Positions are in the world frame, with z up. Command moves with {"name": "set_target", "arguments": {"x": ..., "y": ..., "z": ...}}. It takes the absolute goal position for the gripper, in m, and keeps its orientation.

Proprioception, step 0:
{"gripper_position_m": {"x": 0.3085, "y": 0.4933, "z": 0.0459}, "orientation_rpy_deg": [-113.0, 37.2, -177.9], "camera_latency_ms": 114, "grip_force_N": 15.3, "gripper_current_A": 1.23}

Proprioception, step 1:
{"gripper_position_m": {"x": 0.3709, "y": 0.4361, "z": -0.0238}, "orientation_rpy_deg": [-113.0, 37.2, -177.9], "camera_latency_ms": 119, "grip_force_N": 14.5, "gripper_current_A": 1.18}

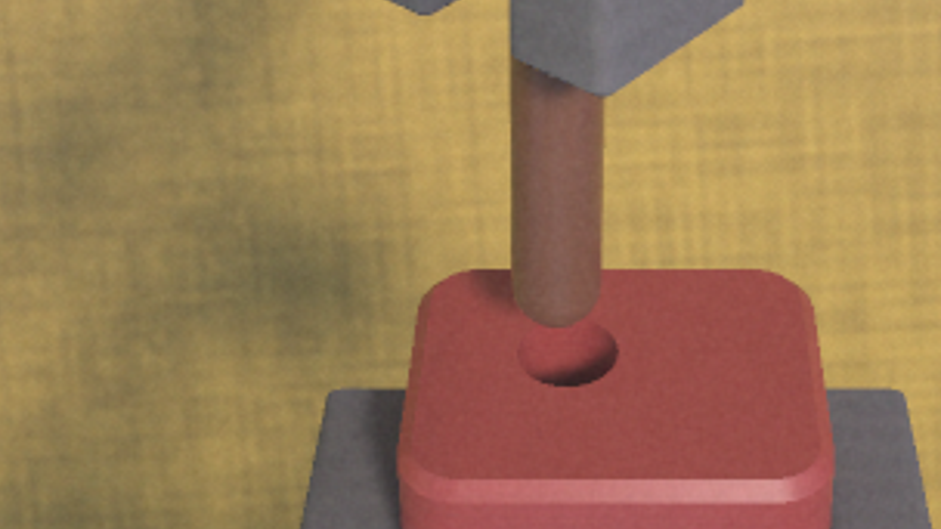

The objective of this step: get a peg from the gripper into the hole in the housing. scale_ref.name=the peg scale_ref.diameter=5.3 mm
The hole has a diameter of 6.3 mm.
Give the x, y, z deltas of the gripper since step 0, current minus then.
{"x": 0.0624, "y": -0.0572, "z": -0.0697}
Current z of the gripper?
-0.0238
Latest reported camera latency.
119 ms
